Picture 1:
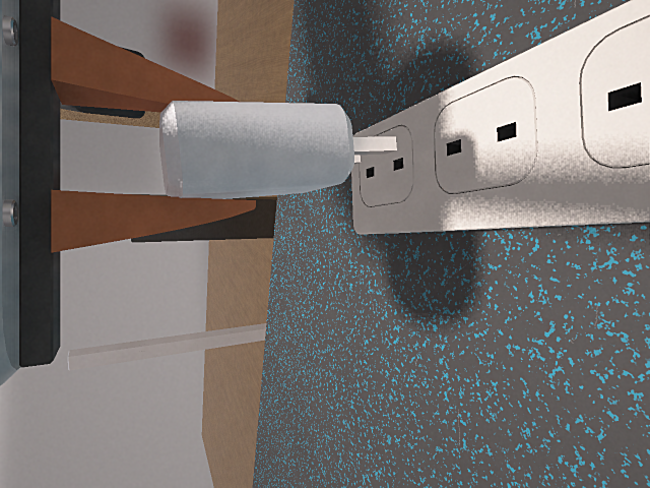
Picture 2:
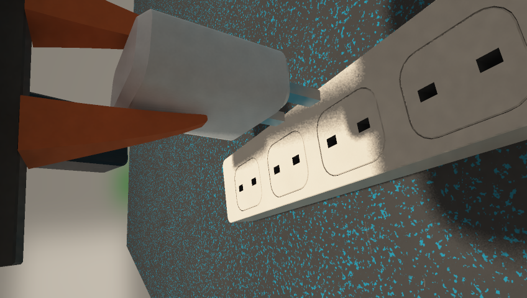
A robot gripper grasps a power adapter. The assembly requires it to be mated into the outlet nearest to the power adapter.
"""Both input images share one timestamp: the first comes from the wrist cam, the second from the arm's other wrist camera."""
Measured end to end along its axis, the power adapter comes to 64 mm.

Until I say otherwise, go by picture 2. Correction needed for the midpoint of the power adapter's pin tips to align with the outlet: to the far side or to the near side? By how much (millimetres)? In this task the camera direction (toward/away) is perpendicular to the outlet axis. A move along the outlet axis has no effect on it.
9.6 mm to the far side
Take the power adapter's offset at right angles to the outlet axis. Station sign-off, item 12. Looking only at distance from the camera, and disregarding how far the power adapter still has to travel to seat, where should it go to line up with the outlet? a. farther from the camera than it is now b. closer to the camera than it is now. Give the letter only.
a
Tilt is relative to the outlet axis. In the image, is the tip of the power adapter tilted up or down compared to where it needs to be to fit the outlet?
down
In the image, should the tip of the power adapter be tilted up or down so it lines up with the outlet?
up
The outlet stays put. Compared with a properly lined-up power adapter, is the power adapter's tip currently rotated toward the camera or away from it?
The tip is rotated 1.7° away from the camera.
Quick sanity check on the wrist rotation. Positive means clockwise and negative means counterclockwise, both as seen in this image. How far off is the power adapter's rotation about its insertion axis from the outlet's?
1.8°
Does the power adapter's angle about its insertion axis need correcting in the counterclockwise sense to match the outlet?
Yes.
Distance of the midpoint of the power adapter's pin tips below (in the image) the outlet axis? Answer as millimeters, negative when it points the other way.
-8.4
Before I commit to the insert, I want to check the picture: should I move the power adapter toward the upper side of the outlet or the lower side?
Move it toward the lower side in the picture.
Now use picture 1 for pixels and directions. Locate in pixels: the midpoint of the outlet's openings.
(478, 140)
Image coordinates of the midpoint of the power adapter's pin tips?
(373, 152)
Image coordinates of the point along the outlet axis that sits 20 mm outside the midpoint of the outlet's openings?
(433, 135)
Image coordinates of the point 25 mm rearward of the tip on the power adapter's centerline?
(301, 154)
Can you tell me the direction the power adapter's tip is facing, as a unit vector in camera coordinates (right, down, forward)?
[0.91, -0.11, 0.39]
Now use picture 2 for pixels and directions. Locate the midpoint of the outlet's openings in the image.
(346, 133)
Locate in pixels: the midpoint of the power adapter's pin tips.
(297, 110)
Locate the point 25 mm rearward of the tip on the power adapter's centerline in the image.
(239, 96)
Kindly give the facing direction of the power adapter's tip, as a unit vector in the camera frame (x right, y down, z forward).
[0.85, 0.13, 0.51]
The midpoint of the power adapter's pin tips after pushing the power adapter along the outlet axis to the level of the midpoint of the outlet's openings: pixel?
(363, 116)
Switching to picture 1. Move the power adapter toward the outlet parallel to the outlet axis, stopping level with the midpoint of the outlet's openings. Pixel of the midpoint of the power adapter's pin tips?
(451, 158)
